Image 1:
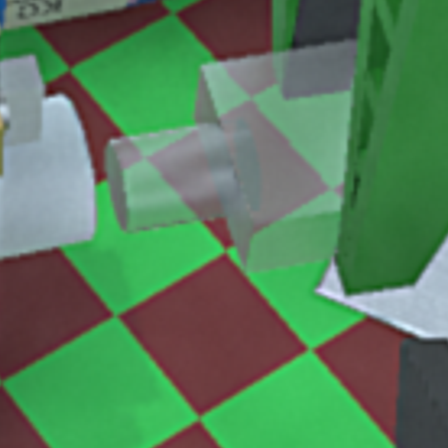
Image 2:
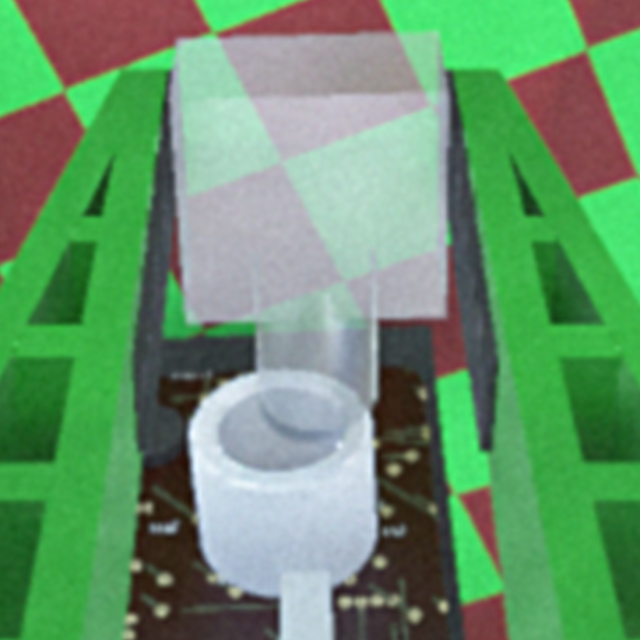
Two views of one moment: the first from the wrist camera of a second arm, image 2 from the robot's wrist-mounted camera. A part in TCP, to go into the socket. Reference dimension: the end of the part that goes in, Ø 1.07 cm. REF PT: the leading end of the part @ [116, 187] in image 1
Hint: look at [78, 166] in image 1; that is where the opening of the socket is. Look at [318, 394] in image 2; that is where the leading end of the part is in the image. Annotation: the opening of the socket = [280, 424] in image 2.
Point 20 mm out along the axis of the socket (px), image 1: [247, 133]
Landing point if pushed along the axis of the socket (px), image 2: [320, 423]

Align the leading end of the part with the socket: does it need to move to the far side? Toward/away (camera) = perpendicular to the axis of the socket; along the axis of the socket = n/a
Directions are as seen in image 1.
Yes

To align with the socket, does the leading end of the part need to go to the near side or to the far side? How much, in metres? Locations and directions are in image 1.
0.002 m to the far side

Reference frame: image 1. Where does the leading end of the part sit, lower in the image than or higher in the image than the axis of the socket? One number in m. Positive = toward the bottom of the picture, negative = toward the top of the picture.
0.003

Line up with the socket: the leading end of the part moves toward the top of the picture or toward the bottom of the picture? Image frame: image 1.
Up
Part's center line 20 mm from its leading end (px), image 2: [312, 211]
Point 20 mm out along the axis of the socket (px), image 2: [265, 247]

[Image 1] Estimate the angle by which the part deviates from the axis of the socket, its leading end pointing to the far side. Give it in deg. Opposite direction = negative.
0.6

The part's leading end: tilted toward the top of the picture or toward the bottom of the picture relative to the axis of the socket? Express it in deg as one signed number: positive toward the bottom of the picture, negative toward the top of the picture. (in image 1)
-1.6
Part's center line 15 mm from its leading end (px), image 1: [245, 165]
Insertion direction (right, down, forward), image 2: [0.06, 0.87, 0.48]
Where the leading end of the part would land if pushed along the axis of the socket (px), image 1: [86, 193]
